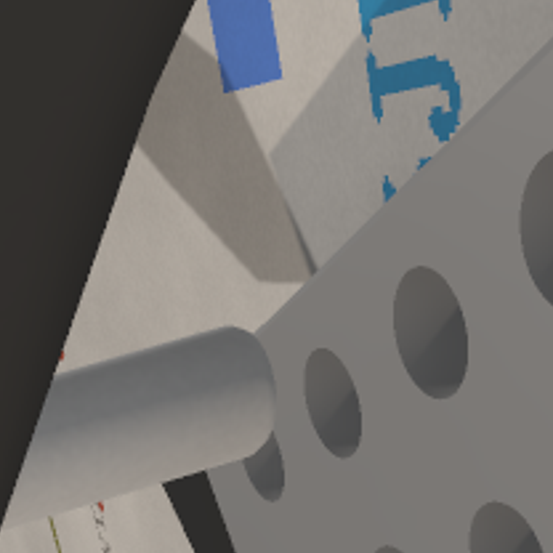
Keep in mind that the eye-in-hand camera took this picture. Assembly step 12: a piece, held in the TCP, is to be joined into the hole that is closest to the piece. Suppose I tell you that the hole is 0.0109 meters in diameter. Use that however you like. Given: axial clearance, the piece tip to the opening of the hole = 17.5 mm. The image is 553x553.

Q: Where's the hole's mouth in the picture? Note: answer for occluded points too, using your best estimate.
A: (429, 334)
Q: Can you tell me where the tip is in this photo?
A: (245, 389)
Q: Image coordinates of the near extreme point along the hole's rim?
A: (464, 320)
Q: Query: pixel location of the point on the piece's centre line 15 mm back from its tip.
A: (76, 439)
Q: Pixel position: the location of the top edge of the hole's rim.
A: (412, 268)
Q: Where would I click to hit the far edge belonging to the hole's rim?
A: (397, 346)
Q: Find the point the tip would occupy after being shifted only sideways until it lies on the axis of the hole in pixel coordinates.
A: (237, 412)
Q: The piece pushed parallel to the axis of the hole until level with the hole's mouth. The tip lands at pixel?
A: (442, 308)
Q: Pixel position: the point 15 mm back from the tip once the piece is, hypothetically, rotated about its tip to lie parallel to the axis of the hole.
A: (75, 458)
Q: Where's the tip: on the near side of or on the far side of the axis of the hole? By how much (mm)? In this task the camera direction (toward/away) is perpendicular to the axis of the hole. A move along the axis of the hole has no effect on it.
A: Near side, 2.9 mm
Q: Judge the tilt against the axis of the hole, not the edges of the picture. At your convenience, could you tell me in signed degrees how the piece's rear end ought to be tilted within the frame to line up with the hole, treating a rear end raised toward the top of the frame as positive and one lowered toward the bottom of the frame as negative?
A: -5°
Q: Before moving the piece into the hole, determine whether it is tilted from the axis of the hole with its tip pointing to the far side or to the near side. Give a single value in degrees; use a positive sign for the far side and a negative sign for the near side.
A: 6
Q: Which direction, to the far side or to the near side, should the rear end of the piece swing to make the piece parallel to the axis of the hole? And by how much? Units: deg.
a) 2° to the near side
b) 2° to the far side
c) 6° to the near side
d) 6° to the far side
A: d
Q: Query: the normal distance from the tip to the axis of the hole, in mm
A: 3.2 mm
